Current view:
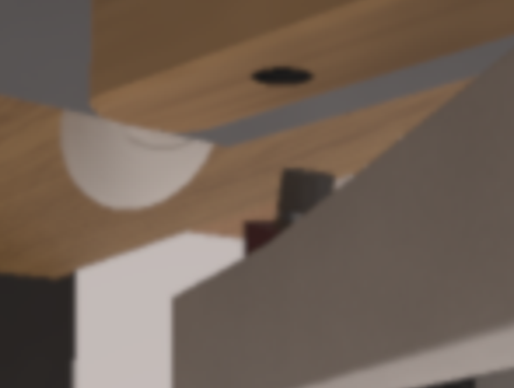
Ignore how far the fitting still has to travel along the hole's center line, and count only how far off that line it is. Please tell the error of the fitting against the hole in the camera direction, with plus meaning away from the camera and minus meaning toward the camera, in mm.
+2.1 mm

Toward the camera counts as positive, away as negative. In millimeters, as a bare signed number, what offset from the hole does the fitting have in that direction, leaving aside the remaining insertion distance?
-2.1

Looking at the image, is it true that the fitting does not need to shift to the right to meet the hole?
Yes

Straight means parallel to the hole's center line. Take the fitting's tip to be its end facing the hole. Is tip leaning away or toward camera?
toward

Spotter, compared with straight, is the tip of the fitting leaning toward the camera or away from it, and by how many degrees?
Toward the camera, 20°

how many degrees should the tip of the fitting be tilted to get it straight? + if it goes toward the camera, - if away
-20°

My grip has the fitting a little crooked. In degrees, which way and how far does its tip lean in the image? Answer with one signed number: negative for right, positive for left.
-8°

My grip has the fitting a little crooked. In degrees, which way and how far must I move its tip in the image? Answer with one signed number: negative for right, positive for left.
8°
